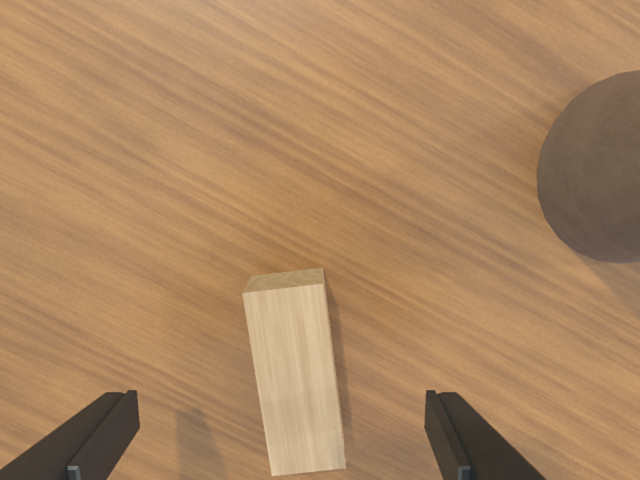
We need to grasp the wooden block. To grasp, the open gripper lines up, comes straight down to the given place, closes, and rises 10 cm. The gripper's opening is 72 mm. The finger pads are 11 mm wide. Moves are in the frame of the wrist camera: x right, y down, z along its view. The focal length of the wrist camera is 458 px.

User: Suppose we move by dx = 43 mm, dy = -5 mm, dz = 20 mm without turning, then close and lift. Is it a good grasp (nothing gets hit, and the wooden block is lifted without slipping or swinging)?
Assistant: No.
